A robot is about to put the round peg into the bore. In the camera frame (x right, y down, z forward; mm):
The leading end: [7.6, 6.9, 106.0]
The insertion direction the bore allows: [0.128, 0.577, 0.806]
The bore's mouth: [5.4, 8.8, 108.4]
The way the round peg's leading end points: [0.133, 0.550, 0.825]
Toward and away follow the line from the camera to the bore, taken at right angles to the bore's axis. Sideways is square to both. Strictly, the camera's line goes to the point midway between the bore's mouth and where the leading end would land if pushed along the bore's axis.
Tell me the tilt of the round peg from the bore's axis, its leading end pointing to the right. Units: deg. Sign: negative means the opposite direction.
0
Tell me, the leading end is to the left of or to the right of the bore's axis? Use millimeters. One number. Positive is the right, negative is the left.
2.6
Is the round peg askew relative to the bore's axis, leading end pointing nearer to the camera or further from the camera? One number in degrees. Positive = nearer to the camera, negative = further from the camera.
-2
